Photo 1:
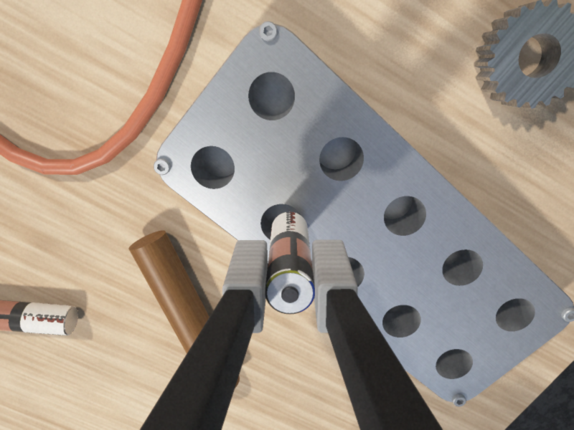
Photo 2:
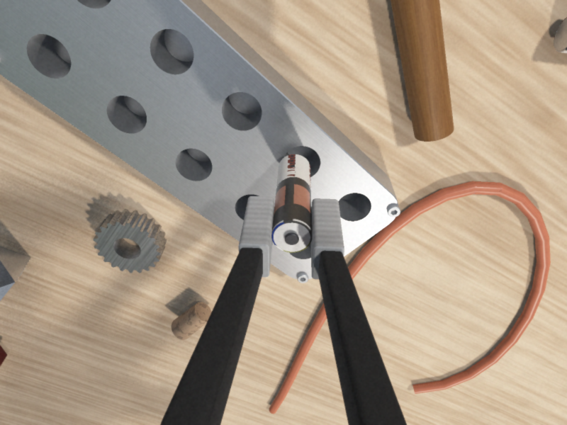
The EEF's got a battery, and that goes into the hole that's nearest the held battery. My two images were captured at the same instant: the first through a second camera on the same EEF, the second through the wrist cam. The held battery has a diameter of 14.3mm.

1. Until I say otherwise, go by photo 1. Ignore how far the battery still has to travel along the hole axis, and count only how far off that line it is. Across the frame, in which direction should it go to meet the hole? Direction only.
left
